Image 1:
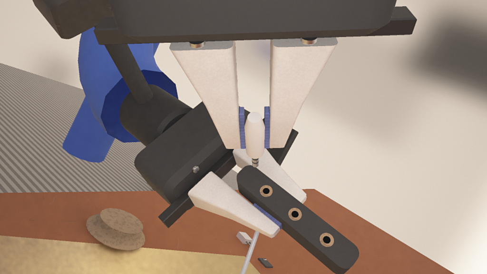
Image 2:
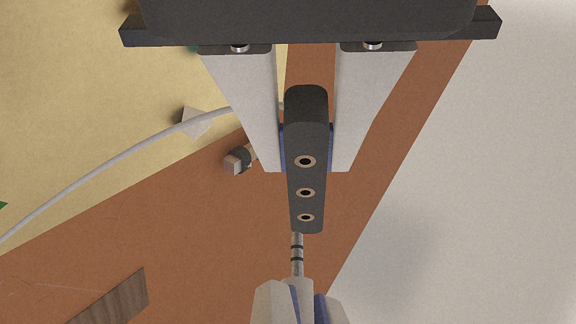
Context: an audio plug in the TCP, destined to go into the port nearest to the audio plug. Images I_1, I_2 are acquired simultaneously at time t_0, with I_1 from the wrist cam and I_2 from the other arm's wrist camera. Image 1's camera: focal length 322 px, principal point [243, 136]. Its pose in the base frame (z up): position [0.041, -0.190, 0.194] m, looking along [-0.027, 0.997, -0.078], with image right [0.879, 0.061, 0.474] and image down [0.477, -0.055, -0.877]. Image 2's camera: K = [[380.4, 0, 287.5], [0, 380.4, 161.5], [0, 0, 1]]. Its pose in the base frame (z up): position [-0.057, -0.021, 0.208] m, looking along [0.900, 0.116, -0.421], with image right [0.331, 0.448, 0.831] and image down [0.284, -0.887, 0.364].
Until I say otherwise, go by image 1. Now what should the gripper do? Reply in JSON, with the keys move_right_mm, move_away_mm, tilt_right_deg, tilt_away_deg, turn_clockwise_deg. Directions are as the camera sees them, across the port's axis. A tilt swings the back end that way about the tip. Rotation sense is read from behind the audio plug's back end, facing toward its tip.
{"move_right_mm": 5.5, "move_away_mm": -1.7, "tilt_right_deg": -1, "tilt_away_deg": 0, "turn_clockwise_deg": 0}
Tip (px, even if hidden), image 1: [255, 164]
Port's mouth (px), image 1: [266, 191]
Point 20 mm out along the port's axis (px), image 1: [266, 175]
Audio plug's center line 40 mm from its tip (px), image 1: [254, 118]
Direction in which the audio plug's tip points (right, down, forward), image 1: [0.04, 0.55, 0.83]
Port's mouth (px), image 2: [305, 161]
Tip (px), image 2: [296, 233]
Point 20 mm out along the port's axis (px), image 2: [305, 213]
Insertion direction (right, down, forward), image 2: [0.02, -0.82, 0.57]
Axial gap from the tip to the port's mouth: 29.1 mm
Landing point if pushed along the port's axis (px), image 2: [297, 152]
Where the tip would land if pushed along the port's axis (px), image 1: [256, 188]
